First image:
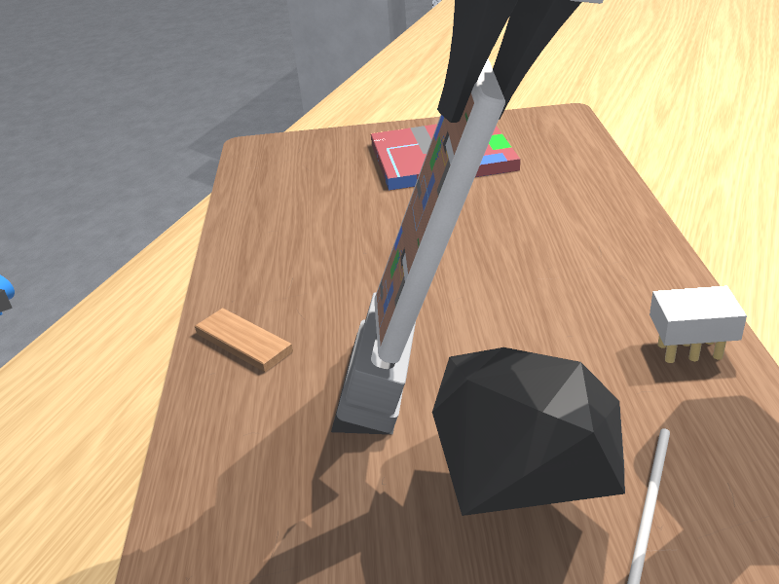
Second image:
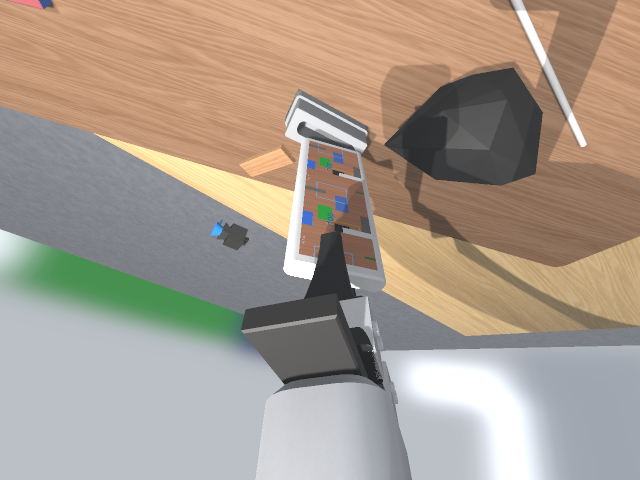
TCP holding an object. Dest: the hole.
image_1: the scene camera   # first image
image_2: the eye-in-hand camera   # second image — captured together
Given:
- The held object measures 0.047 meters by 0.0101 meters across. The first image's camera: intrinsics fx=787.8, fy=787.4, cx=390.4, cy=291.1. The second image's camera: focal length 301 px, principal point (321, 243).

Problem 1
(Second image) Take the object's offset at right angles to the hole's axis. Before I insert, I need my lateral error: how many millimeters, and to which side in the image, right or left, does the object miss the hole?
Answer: 3.9 mm, right
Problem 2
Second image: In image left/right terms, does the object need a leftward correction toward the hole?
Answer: Yes
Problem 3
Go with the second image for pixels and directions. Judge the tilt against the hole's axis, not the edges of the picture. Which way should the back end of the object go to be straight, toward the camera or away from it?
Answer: Away from the camera, by 3°.
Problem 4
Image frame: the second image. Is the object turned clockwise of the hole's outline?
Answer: No.
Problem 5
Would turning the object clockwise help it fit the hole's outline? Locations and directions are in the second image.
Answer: Yes.
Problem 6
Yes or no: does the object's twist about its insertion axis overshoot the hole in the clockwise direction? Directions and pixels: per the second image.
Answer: No
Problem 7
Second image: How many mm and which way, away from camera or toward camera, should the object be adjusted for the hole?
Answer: 4.6 mm toward the camera.
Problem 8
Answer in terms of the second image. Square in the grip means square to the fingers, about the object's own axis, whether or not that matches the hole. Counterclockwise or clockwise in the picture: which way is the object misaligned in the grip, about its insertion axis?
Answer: clockwise
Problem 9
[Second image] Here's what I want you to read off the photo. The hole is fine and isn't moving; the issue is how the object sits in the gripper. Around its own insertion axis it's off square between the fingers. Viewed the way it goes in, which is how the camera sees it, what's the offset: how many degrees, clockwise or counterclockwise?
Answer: 32 degrees clockwise
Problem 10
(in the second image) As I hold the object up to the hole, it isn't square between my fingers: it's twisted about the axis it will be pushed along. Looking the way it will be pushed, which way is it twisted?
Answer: Clockwise
